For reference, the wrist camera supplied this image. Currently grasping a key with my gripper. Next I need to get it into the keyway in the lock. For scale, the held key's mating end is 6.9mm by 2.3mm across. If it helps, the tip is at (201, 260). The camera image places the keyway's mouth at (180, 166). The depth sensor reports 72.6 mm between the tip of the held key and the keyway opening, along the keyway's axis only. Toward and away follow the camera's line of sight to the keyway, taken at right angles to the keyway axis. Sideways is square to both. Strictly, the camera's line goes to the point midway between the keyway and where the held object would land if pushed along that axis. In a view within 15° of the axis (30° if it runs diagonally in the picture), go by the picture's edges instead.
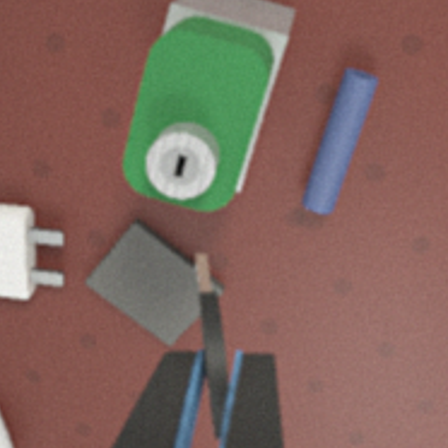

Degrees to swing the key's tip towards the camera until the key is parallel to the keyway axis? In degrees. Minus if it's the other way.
0
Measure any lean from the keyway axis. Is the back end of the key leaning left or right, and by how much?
Right, 13°
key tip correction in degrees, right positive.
13
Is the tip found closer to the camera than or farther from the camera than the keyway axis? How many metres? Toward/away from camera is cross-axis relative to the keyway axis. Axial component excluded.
0.011 m closer
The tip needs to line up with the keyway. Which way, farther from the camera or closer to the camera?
farther
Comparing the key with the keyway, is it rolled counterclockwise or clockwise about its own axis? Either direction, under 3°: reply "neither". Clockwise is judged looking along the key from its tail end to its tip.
counterclockwise
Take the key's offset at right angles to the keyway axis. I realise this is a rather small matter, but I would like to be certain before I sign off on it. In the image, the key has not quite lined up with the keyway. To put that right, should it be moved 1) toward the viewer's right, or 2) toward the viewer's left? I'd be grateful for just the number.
2
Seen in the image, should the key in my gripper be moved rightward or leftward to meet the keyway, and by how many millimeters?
Leftward, 14 mm
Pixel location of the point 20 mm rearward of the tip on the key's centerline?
(208, 314)
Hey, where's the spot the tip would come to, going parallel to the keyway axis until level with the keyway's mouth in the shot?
(235, 151)
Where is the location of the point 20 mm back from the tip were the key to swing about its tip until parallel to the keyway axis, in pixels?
(186, 307)
